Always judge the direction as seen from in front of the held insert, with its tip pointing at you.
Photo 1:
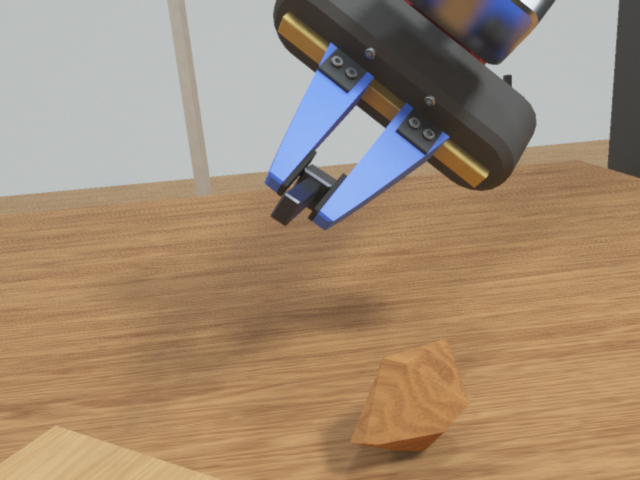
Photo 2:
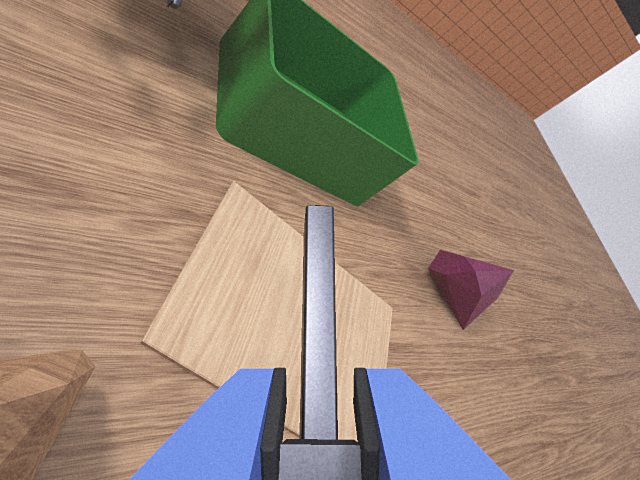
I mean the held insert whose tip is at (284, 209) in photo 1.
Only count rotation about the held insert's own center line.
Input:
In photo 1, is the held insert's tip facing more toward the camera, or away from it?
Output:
Toward
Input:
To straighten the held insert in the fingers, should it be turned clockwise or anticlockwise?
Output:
Clockwise
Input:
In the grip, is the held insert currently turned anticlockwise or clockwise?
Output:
Anticlockwise
